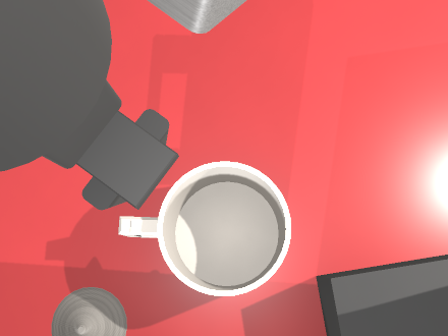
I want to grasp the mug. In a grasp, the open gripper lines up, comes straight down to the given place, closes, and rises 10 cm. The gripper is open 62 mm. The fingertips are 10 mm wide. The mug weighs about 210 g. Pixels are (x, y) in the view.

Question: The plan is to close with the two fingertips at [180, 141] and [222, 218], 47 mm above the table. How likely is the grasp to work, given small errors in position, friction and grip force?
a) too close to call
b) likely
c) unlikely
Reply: b
